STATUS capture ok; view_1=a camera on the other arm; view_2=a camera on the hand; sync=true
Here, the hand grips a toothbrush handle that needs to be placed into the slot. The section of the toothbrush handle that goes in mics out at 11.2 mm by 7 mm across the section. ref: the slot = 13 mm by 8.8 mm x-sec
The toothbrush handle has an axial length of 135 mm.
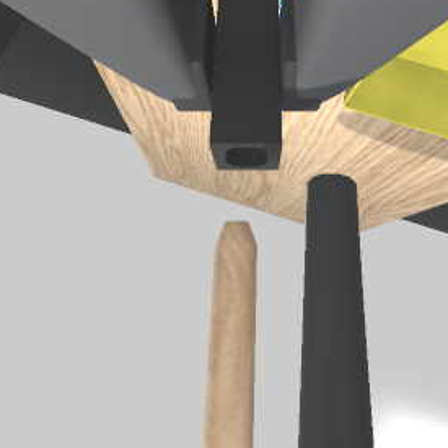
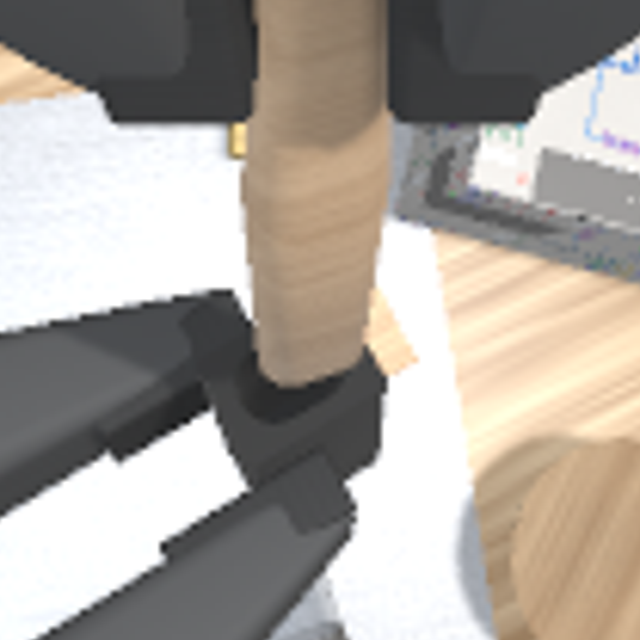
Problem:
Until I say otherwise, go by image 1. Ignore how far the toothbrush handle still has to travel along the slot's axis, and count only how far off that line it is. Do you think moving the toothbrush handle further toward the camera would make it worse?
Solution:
No
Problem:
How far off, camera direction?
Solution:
1.7 mm too far from the camera.
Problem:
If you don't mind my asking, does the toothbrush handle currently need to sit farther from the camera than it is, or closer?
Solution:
closer
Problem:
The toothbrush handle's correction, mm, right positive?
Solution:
1.7 mm
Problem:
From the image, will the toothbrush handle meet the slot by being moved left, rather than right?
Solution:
No
